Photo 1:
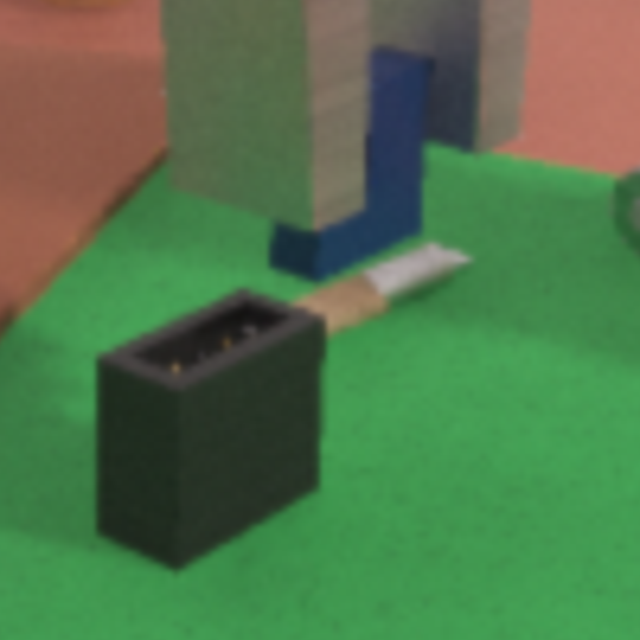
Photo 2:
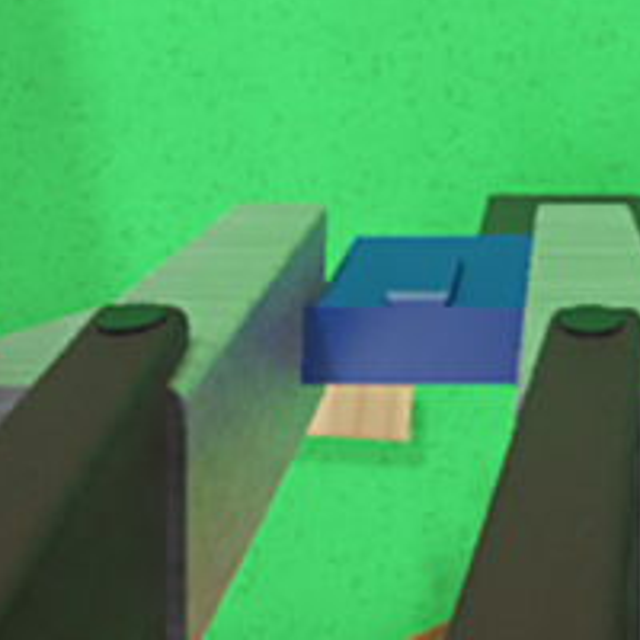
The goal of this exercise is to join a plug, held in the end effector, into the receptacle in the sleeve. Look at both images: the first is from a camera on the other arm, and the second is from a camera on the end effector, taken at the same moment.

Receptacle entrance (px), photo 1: (213, 335)
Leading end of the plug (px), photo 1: (347, 252)
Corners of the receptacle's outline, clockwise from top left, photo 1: (129, 355), (246, 300), (293, 316), (176, 374)
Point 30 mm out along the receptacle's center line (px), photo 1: (214, 77)
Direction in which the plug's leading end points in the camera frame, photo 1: [0.06, 0.92, 0.39]
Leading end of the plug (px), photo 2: (445, 264)
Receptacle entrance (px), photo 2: (580, 302)
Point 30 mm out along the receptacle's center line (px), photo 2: (581, 432)
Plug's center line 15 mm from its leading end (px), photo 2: (426, 319)
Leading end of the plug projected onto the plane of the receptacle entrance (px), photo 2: (452, 242)
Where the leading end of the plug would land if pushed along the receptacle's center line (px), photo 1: (345, 311)
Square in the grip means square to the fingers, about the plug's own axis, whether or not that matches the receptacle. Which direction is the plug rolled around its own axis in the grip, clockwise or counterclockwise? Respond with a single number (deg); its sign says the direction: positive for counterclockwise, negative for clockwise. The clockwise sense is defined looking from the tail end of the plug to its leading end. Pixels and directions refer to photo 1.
0
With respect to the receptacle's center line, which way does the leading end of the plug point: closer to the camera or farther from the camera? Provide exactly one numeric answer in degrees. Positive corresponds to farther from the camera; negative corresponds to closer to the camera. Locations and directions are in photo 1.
0
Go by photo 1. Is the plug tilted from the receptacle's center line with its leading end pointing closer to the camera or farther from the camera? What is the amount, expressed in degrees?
0 deg
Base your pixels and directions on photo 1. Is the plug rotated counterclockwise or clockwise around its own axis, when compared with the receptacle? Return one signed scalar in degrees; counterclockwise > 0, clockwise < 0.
0
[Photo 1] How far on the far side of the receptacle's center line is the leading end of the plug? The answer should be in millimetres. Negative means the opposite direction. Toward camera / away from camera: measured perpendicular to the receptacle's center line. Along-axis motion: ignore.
+8
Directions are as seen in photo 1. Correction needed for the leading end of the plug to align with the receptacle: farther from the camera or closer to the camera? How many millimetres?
8 mm closer
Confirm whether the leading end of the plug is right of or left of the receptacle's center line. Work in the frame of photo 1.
Right
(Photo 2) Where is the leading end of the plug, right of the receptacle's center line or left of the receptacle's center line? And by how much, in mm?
16 mm left
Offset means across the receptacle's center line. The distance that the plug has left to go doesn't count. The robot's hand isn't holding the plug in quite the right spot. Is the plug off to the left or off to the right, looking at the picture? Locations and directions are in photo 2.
It's off to the left.
